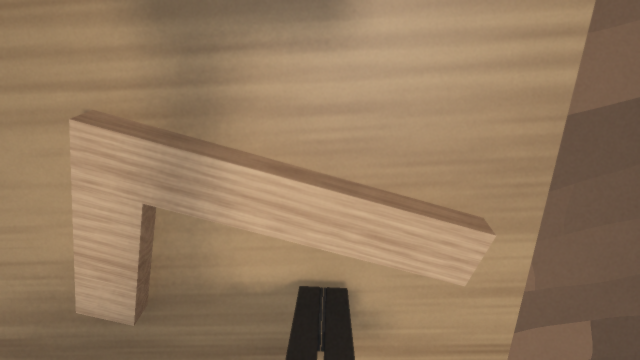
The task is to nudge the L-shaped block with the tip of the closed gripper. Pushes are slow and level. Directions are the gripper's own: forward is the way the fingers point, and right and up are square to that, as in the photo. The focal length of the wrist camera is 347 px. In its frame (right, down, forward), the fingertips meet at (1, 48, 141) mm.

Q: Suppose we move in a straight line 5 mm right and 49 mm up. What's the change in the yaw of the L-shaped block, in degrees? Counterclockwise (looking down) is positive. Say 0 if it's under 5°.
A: 19

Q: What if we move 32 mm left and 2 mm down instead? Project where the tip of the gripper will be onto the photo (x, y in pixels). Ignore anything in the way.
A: (244, 297)

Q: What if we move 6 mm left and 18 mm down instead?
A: (306, 327)

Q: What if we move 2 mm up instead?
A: (323, 293)
